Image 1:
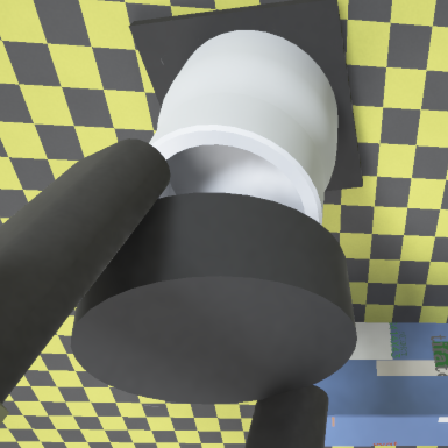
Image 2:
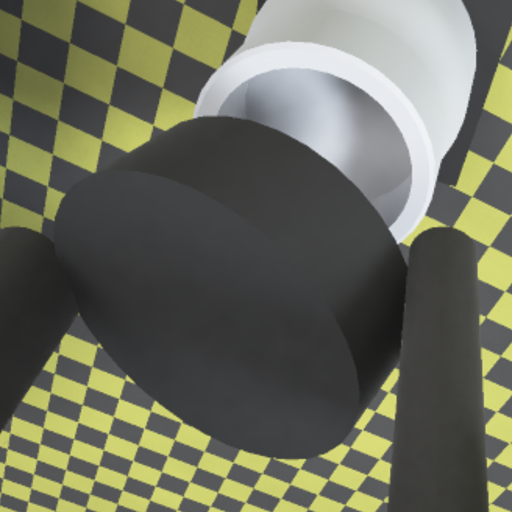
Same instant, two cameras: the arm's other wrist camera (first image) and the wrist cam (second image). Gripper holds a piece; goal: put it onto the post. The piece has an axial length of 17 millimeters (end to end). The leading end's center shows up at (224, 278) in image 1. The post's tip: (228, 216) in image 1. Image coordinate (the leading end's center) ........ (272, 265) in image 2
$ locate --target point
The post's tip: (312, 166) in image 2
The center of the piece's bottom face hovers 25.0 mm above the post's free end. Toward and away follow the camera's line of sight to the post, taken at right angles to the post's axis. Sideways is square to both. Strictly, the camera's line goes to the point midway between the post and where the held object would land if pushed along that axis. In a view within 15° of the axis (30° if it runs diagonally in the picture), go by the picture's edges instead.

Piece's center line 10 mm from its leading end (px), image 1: (224, 320)
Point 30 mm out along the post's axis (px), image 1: (202, 300)
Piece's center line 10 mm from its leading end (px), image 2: (232, 302)
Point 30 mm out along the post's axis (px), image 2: (258, 263)
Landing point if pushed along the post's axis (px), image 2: (314, 185)
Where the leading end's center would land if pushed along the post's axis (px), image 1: (243, 211)
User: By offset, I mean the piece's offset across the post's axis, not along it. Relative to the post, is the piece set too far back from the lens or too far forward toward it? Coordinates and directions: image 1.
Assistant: Too far forward toward the lens, 2.8 mm.
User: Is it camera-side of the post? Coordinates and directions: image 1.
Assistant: Yes.
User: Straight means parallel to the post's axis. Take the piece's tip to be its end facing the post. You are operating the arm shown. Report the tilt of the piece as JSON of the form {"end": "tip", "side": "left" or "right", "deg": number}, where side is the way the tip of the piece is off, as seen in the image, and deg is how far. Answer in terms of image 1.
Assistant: {"end": "tip", "side": "left", "deg": 12}
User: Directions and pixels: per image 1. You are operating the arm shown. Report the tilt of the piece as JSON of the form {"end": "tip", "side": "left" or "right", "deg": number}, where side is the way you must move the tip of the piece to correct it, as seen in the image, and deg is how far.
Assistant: {"end": "tip", "side": "right", "deg": 12}
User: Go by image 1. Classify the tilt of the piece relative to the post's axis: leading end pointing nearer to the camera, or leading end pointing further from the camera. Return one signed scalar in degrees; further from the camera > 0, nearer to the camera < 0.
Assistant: -12
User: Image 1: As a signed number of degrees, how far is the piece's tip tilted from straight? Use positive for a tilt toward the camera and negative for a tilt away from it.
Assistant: +12°
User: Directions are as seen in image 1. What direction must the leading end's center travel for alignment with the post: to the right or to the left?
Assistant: Left
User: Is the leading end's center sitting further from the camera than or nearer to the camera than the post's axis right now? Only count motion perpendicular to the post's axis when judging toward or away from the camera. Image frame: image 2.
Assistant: Further
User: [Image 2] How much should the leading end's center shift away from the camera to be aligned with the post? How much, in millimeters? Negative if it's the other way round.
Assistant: -3.5
